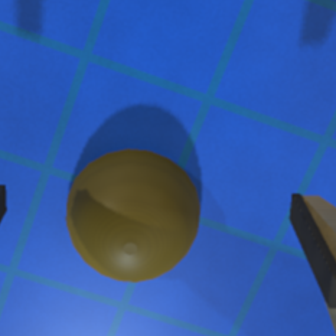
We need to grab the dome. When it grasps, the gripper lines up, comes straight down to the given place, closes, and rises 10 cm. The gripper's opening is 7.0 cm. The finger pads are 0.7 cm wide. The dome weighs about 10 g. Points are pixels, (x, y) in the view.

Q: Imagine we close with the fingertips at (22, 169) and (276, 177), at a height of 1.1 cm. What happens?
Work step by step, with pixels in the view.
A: Way in: clear.
The fingers overlap it by 0.3 cm from their tips.
They only catch its edge, so the first finger pushes it aside.
Answer: A finger catches its edge, and pushes it aside.
